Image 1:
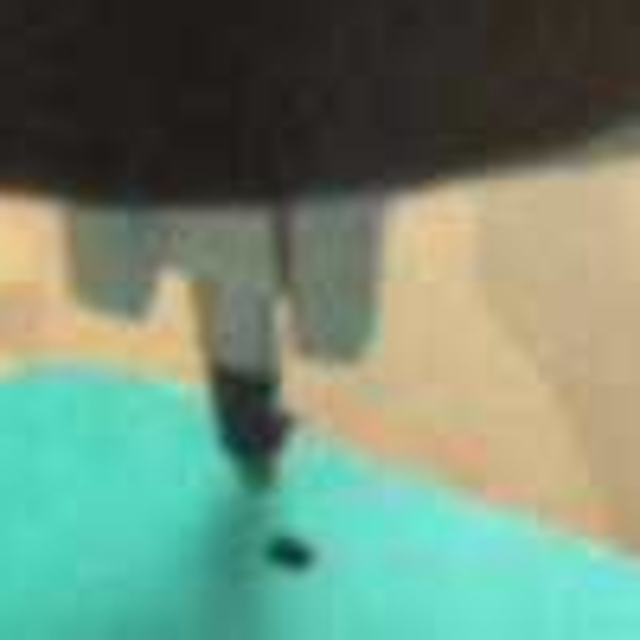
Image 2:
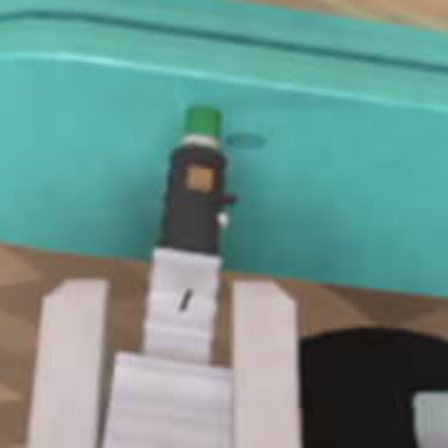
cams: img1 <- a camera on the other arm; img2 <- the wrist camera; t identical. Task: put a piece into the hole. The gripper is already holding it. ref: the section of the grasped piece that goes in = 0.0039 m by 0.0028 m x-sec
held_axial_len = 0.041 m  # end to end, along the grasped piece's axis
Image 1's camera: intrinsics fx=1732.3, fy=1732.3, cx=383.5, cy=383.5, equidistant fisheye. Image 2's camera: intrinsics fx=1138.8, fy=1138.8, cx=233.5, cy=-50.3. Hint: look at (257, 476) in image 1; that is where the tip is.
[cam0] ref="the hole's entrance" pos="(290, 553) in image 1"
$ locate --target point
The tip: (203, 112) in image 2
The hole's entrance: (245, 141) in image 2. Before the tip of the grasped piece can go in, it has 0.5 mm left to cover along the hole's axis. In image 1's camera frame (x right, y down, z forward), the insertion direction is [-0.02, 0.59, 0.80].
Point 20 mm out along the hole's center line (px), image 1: (284, 415)
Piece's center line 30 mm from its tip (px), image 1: (224, 242)
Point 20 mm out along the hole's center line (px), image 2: (240, 314)
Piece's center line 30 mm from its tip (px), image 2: (171, 393)
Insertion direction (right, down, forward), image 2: [0.03, -0.76, 0.64]
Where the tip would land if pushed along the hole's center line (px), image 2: (204, 108)
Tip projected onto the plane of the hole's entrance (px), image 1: (257, 479)
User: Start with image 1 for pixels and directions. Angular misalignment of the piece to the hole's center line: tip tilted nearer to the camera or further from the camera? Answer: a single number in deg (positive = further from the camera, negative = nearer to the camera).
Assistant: -1
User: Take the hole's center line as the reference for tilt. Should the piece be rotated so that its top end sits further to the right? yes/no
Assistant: yes
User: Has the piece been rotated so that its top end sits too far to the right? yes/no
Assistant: no
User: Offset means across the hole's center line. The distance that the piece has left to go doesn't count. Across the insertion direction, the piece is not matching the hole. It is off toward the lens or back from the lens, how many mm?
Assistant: Back from the lens, 7.6 mm.
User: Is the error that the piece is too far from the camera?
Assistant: Yes
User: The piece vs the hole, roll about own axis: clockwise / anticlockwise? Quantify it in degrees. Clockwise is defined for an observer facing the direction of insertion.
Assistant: Hard to tell from this view: somewhere between 12° clockwise and 17° anticlockwise. I'd look again from closer, or from another side.
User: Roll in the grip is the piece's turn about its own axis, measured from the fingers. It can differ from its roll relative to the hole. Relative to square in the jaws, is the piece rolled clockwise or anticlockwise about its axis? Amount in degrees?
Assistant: Can't tell exactly from this view: probably between 19° clockwise and 11° anticlockwise. A closer look or another angle would help.
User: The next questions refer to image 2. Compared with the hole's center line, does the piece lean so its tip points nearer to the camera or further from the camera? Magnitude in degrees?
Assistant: 0°
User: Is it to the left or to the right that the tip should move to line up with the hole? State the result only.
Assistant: Right
